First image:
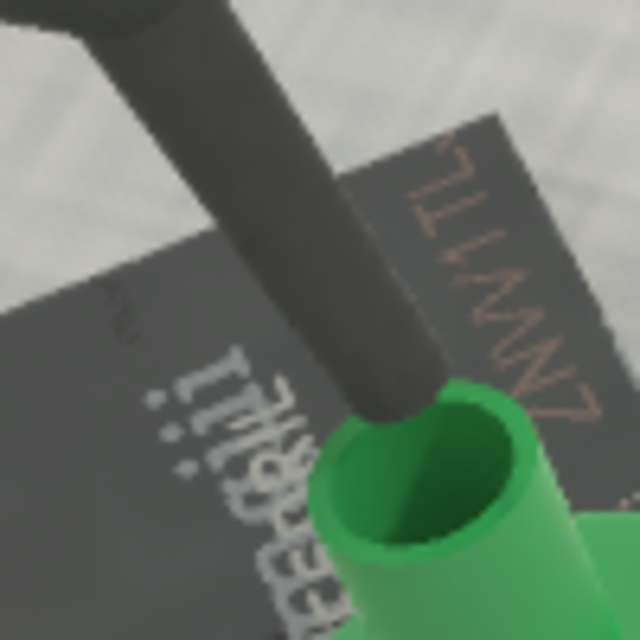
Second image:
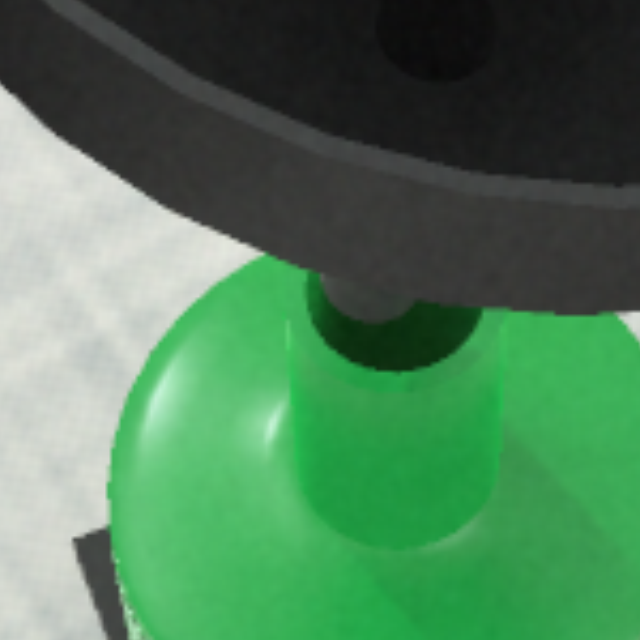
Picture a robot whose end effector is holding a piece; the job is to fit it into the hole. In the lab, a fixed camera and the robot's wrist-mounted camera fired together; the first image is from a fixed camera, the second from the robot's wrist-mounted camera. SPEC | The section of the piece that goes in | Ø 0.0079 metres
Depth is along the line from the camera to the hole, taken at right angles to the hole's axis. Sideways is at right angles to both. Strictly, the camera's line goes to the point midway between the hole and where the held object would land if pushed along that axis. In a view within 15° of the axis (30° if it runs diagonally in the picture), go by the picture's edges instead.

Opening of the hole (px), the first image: (421, 471)
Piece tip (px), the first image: (400, 382)
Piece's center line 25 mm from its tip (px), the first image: (202, 90)
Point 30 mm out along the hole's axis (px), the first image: (257, 117)
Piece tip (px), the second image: (372, 273)
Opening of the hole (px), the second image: (396, 289)
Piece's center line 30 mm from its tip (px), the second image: (429, 54)
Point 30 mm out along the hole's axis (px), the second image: (393, 35)
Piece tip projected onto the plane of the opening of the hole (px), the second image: (373, 314)
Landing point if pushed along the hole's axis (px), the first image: (428, 443)
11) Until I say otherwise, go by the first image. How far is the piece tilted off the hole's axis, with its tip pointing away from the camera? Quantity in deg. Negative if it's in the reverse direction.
-3.9
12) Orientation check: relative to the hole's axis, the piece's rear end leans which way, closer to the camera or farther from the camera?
Farther
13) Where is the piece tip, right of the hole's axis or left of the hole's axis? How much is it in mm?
Right, 1.0 mm
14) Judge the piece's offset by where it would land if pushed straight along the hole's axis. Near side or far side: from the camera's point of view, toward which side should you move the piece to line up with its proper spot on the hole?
Near side
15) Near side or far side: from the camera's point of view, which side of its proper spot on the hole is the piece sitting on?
Far side
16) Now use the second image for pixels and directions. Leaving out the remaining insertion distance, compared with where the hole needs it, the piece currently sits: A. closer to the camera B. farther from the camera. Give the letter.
A
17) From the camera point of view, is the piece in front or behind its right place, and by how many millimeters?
In front, 1.6 mm
